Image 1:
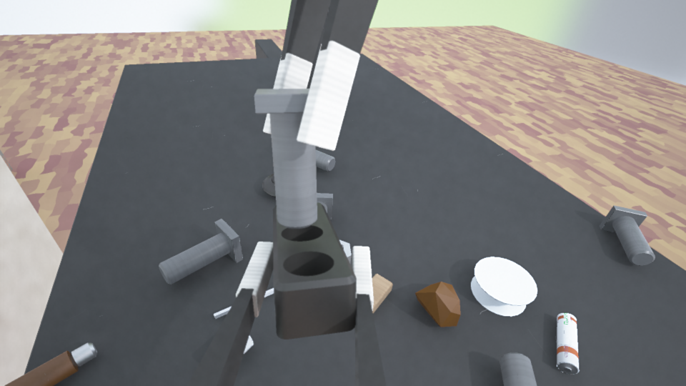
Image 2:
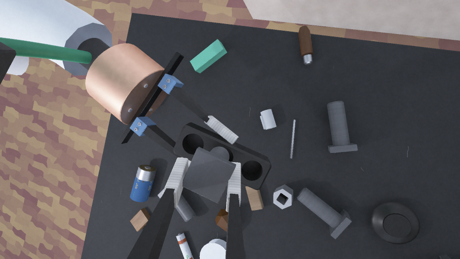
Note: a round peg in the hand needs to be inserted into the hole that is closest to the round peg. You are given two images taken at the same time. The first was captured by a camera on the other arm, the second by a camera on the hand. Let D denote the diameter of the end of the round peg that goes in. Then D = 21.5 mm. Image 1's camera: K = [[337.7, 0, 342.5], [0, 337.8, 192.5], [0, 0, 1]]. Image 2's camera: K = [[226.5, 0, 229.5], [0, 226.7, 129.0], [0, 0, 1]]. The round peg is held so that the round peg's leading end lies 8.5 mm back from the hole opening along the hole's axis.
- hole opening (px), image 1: [302, 232]
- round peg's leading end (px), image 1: [297, 221]
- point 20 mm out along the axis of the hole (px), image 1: [301, 198]
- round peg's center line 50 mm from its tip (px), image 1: [293, 129]
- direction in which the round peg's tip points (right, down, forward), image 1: [0.00, 0.93, 0.36]
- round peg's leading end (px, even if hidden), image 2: [219, 156]
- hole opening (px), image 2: [222, 157]
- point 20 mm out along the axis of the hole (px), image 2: [221, 163]
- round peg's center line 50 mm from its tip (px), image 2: [211, 169]
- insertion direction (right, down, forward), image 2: [0.03, -0.16, 0.99]
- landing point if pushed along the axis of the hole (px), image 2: [220, 153]
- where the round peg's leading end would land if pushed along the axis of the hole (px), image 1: [298, 235]
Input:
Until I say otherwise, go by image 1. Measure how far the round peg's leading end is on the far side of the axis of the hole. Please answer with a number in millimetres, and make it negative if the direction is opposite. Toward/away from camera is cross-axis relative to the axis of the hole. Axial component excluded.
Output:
-4
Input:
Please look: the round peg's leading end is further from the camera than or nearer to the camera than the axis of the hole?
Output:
nearer
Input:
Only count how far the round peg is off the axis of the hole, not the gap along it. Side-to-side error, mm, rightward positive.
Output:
-2 mm
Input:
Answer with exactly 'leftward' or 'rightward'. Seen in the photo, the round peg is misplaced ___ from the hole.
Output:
leftward
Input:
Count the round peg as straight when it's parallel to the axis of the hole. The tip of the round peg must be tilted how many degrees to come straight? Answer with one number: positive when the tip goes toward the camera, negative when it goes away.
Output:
+4°
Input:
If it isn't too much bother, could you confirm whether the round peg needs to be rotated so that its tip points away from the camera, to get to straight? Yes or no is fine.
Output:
No
